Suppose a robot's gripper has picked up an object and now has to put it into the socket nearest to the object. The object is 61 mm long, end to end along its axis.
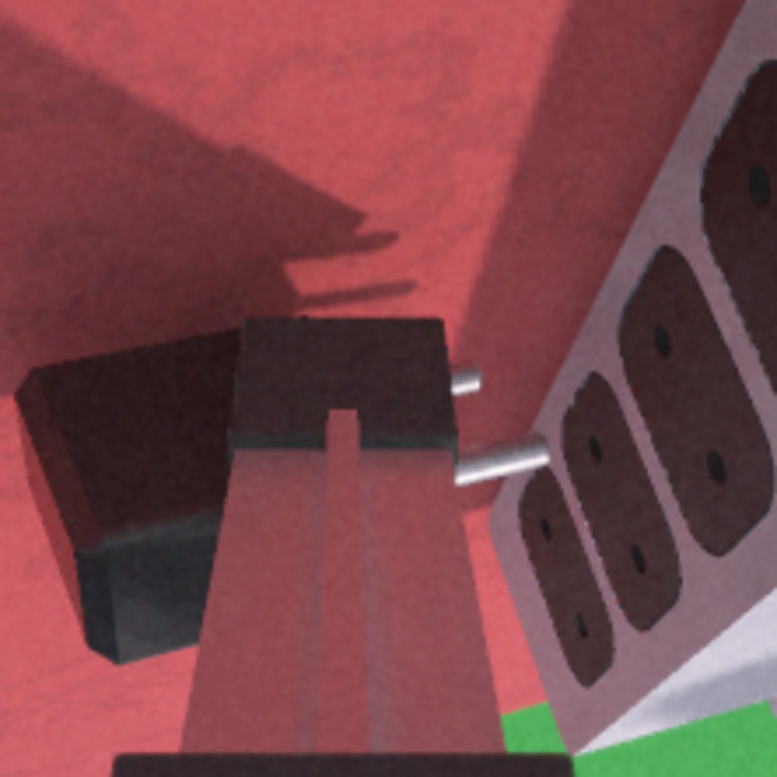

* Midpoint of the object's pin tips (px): (508, 410)
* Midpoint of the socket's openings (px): (689, 403)
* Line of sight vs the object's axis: 65°
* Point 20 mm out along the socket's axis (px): (548, 437)
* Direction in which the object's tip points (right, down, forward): [0.93, -0.21, 0.31]

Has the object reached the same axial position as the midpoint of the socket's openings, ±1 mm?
No
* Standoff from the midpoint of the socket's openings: 23.2 mm
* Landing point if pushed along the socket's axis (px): (669, 371)
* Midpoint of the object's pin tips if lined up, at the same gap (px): (525, 443)

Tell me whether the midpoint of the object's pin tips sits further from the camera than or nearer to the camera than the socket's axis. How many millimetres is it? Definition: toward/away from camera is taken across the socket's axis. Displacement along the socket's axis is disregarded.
Further, 3.5 mm

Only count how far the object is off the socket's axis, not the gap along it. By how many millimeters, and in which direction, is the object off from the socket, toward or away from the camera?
3.5 mm away from the camera

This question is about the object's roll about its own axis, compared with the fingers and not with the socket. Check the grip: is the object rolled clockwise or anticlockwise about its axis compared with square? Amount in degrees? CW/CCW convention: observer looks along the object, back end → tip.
0°

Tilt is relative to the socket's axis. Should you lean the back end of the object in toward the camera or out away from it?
away

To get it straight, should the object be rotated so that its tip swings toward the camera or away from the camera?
Toward the camera

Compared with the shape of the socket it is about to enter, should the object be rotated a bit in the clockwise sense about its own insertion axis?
Yes

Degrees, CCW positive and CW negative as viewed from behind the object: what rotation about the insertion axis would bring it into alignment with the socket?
-32°
